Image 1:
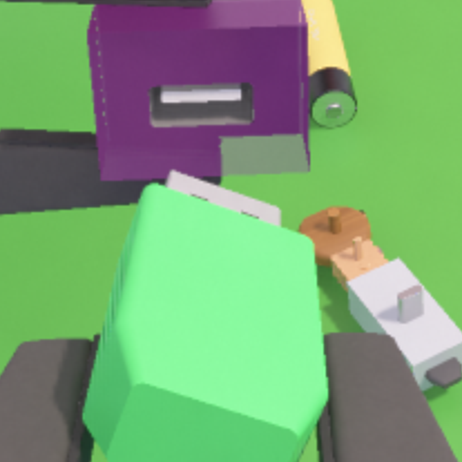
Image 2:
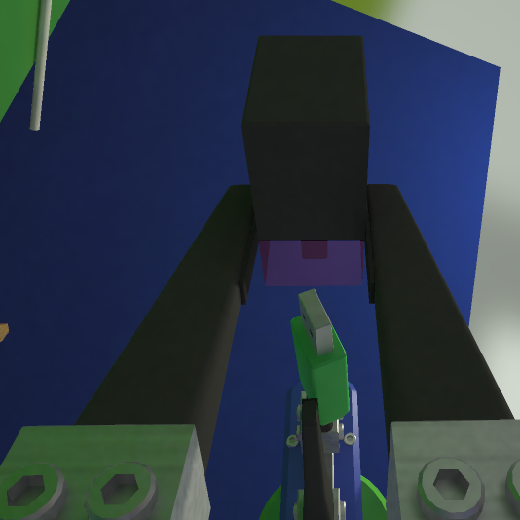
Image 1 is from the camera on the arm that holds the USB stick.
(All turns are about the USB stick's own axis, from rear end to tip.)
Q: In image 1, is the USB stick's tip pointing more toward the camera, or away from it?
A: away

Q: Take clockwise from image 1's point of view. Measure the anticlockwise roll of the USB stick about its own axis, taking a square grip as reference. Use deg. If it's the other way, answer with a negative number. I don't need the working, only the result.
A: -21
